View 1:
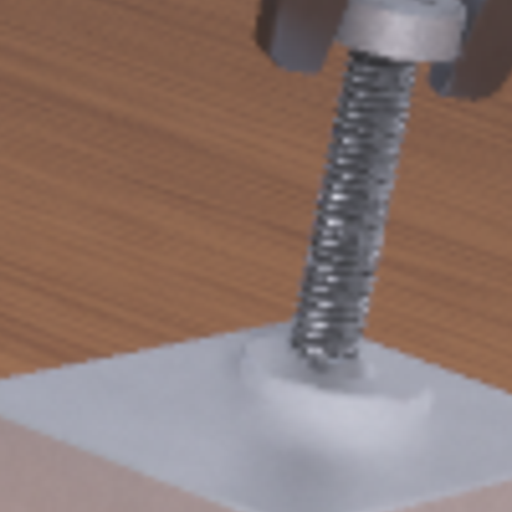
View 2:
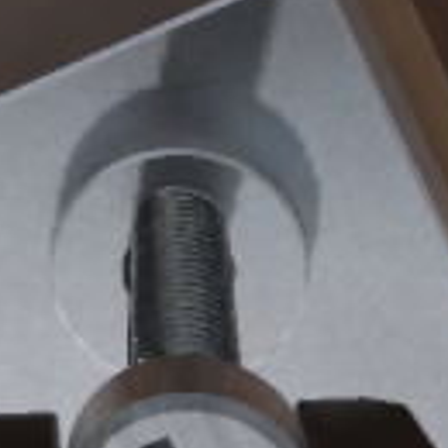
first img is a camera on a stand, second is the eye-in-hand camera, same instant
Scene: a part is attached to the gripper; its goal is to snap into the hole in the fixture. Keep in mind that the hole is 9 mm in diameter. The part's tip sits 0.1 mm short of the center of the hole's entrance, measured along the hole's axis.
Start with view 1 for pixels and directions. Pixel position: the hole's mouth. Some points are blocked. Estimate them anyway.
[338, 365]
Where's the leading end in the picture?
[323, 352]
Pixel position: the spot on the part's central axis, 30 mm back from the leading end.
[377, 83]
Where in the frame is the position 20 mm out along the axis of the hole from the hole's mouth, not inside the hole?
[375, 185]
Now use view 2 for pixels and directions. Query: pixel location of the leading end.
[179, 230]
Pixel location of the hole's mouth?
[178, 272]
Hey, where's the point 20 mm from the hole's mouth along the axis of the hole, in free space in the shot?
[182, 398]
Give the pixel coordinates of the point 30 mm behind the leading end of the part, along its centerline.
[186, 425]
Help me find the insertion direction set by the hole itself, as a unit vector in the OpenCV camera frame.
[0.07, -0.26, 0.96]
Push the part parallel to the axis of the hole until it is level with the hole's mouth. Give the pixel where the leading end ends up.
[179, 229]
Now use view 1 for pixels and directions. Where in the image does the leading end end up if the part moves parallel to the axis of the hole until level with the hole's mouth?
[322, 354]
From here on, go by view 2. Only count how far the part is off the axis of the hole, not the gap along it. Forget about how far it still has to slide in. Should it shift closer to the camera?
No
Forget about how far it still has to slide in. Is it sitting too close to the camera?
Yes
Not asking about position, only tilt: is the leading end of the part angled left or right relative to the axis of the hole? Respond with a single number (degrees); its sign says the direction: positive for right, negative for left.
0.0
